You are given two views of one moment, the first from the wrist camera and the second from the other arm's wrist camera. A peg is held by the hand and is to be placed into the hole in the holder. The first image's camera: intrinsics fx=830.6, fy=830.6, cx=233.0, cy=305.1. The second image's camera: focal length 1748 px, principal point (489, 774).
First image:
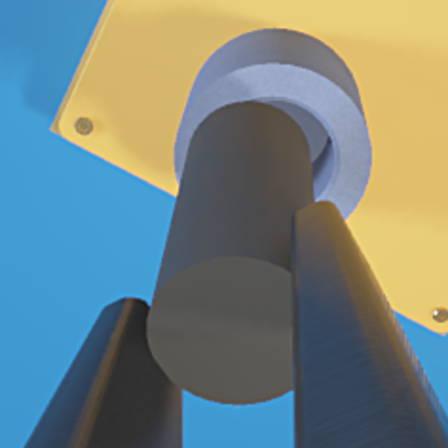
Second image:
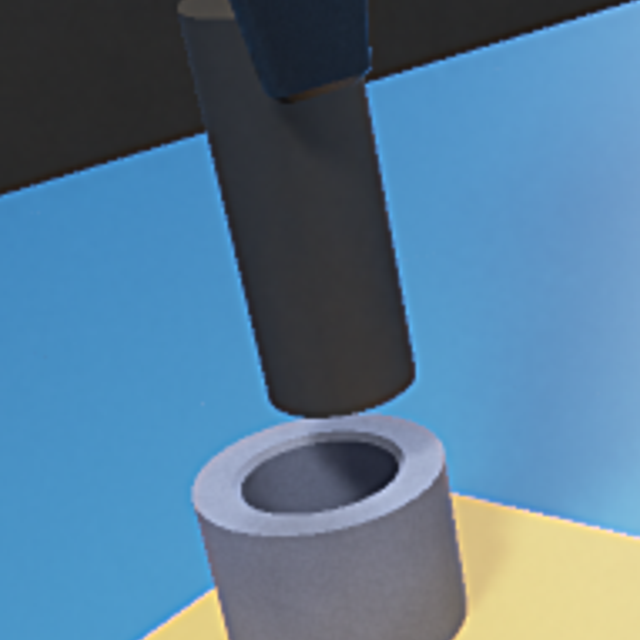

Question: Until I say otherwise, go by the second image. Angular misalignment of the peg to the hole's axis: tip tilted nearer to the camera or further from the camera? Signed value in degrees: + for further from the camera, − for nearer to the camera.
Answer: 0
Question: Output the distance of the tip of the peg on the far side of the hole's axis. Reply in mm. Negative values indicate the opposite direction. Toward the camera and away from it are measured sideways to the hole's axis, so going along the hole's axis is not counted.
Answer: 2.6
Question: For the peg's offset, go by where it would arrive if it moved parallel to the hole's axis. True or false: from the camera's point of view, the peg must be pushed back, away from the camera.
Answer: False
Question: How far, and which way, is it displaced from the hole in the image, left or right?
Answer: 6.2 mm right
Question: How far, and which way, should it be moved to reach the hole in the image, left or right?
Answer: 6.2 mm left
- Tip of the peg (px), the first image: (248, 161)
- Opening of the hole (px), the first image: (272, 162)
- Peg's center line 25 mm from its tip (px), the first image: (244, 222)
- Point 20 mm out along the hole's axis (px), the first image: (270, 205)
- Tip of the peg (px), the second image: (342, 383)
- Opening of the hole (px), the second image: (318, 471)
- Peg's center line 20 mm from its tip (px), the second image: (316, 256)
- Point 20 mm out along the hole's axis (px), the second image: (293, 350)
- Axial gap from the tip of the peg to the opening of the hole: 12.3 mm
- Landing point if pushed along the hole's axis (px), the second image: (356, 456)
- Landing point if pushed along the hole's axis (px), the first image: (251, 137)
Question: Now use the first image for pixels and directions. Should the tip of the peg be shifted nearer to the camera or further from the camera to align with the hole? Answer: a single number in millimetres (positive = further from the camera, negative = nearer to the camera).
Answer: 5.0
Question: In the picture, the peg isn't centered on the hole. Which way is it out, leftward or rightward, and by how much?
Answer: Leftward, 4.5 mm
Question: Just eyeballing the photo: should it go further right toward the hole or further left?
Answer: It should go further right.
